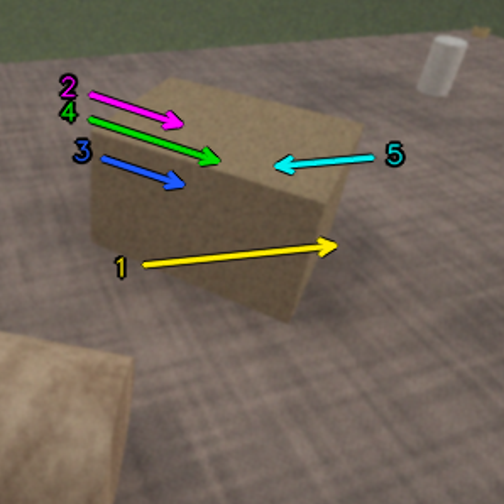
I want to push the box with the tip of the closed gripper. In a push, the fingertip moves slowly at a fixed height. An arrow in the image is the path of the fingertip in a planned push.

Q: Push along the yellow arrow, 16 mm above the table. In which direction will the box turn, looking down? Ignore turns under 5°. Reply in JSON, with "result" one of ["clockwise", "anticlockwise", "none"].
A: {"result": "anticlockwise"}
